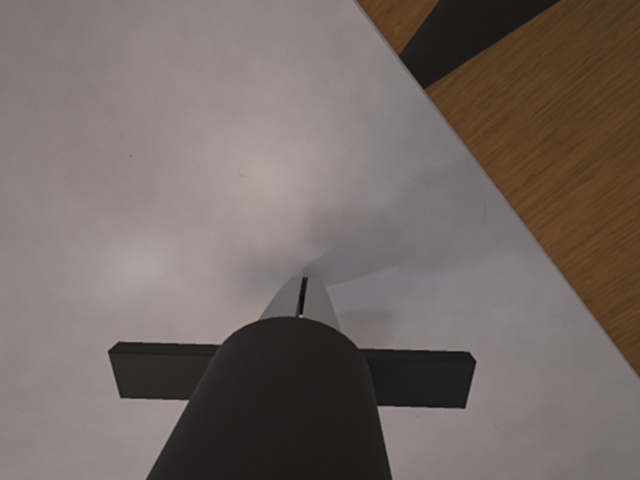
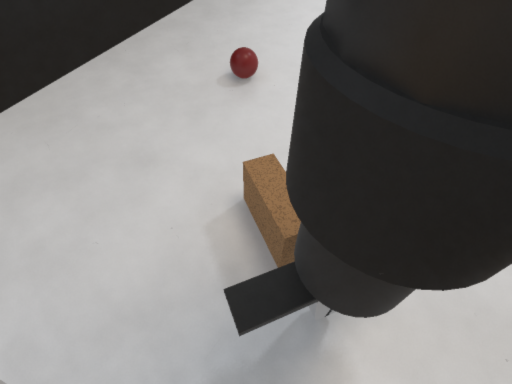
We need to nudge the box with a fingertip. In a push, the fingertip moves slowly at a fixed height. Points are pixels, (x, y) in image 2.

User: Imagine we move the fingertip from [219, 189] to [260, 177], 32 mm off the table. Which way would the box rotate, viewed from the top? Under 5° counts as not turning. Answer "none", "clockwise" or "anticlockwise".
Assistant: clockwise
